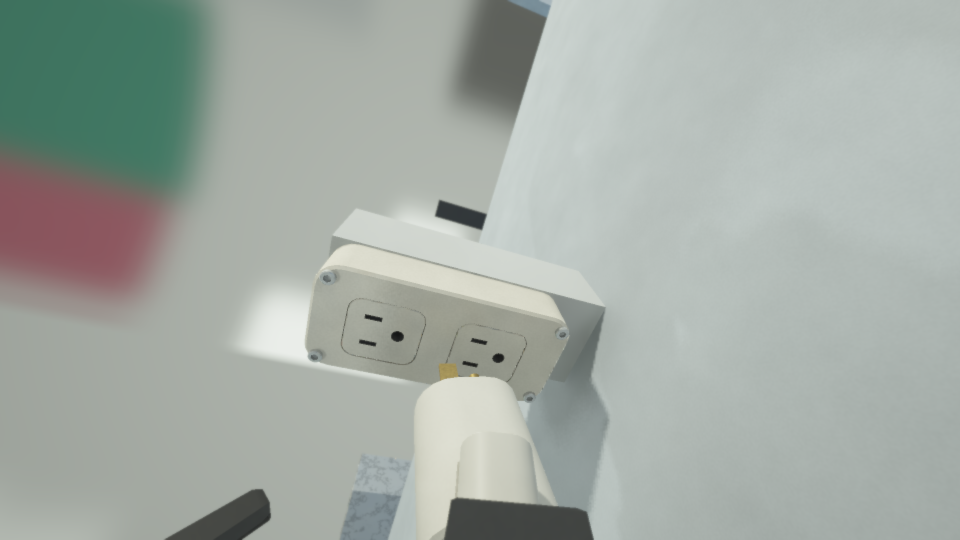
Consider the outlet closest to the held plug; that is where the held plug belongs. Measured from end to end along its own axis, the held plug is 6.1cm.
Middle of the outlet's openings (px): (485, 355)
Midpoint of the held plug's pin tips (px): (458, 377)
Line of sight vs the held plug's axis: 41.3°
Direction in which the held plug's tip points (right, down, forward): [-0.19, -0.39, 0.90]
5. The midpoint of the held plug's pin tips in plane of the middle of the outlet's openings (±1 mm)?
No
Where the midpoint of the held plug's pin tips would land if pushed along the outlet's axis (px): (458, 348)
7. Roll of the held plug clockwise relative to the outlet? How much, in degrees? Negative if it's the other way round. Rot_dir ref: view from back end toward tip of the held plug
-10.3
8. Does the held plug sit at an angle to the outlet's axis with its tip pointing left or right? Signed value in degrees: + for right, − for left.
-6.7
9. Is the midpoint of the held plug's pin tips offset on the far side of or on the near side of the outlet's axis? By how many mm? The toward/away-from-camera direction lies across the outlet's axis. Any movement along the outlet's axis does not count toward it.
5 mm to the near side
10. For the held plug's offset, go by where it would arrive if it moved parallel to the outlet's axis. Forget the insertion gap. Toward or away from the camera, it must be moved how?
Away from the camera
